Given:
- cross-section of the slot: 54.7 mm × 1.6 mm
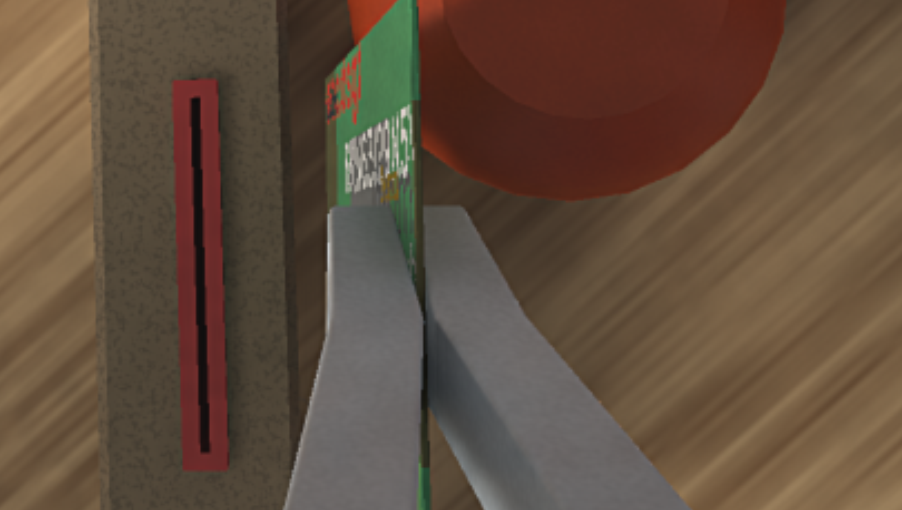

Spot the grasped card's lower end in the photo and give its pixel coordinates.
x=330, y=257
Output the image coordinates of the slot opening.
x=200, y=273
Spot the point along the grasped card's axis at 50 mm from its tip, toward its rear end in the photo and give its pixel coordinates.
x=372, y=260
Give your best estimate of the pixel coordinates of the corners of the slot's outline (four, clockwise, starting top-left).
x=190, y=102, x=200, y=102, x=210, y=447, x=199, y=447
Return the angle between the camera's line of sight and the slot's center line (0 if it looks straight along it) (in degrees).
7°
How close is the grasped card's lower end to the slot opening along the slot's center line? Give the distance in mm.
Can't tell exactly when looking along the axis: about 0 to 18 mm. A look from the side would help.
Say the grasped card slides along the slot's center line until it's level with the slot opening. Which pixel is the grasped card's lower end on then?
x=329, y=254
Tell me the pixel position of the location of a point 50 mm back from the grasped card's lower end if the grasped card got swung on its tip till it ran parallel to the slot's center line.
x=343, y=300
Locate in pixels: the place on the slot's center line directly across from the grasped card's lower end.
x=198, y=276
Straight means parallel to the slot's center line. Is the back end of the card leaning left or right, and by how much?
Right, 4°
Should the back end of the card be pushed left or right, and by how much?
Left, 4°
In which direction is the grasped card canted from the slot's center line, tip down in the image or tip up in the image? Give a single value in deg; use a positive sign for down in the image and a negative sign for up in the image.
5
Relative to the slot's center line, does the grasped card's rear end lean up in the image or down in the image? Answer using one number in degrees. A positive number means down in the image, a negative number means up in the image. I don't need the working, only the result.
-5
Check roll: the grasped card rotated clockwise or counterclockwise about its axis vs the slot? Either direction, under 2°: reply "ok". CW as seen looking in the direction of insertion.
ok
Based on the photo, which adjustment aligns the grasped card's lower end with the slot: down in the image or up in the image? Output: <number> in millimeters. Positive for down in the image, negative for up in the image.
3.1
